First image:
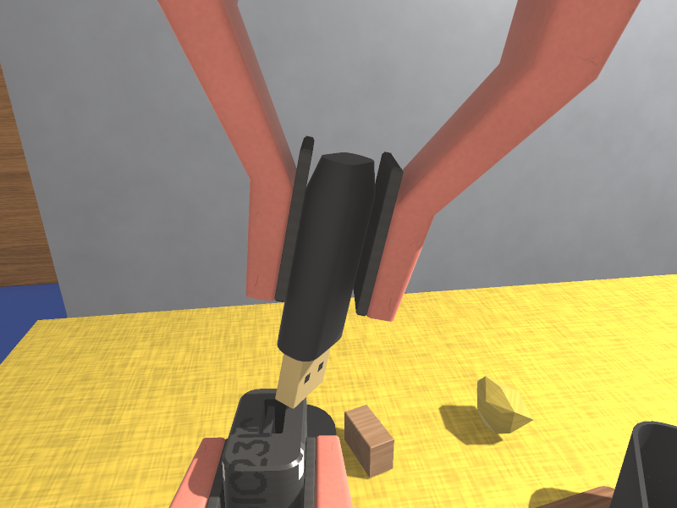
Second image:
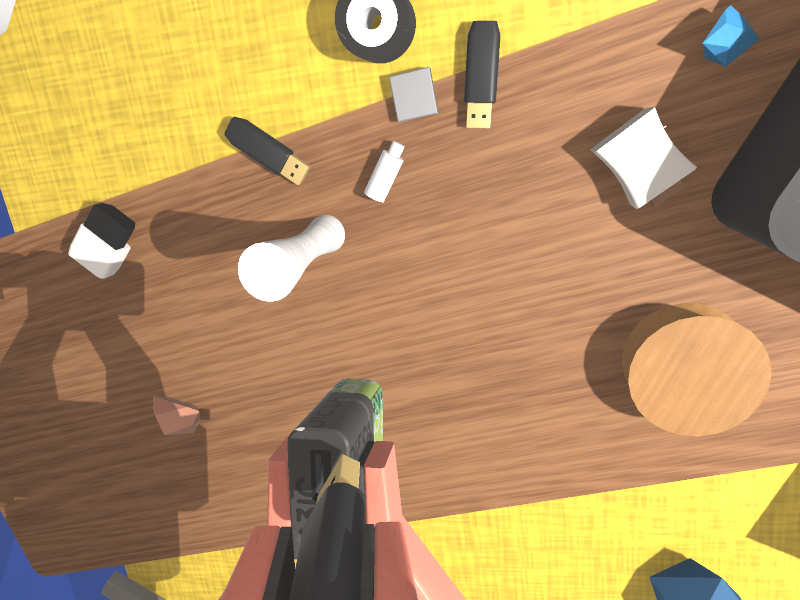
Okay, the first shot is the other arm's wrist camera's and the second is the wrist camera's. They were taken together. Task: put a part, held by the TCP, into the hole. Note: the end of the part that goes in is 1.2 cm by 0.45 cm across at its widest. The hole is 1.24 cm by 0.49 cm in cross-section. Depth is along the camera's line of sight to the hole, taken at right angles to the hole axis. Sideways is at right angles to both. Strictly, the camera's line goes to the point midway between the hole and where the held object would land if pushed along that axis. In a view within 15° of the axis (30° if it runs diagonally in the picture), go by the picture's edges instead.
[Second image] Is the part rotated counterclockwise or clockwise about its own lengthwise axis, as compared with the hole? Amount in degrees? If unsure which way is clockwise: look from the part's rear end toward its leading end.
30° clockwise
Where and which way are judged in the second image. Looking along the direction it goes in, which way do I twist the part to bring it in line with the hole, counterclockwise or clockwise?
Twist it 30° counterclockwise.
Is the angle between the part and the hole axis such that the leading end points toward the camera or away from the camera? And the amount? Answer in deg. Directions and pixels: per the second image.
1° toward
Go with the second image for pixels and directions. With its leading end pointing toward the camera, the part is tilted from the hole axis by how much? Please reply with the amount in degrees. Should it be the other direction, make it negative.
1
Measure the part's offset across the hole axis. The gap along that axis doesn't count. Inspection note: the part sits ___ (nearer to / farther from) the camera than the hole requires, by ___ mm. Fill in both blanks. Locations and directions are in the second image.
Nearer to, 4.4 mm
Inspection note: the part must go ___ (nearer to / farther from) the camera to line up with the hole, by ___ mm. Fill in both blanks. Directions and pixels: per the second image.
Farther from, 4.4 mm
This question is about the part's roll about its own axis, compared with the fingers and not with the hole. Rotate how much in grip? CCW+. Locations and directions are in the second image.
+30°
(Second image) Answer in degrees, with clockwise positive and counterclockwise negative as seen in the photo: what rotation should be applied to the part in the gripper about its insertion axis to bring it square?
-30°
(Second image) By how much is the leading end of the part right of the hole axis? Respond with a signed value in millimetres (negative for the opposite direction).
3.7
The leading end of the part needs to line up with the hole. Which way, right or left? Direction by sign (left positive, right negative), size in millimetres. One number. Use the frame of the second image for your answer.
3.7
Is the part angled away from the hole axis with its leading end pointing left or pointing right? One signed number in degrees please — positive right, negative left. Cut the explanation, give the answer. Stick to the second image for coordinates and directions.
-14
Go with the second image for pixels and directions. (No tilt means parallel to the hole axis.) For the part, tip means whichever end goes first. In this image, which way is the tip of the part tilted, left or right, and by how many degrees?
Left, 14 degrees
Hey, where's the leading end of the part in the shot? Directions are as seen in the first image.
(299, 390)
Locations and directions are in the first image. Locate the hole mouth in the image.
(273, 415)
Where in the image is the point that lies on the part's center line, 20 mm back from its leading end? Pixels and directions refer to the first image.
(317, 306)
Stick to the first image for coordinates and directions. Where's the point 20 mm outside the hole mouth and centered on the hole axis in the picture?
(269, 324)
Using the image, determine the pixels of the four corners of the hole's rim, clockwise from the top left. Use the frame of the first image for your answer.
(264, 399), (287, 398), (282, 433), (257, 433)
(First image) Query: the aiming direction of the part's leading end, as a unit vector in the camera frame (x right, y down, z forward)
[-0.20, 0.91, 0.37]
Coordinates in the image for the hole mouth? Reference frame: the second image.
(321, 475)
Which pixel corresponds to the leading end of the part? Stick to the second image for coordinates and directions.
(338, 478)
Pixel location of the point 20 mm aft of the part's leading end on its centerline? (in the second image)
(331, 542)
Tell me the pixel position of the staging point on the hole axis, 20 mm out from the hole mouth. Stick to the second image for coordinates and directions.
(290, 522)
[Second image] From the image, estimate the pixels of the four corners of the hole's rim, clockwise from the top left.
(310, 449), (330, 450), (332, 501), (311, 500)
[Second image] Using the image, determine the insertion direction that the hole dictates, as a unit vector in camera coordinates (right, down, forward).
[0.17, -0.15, 0.97]
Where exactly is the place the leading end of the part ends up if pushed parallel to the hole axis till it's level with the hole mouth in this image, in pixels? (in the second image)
(344, 469)
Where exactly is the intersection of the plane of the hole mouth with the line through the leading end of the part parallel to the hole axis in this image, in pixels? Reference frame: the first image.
(300, 409)
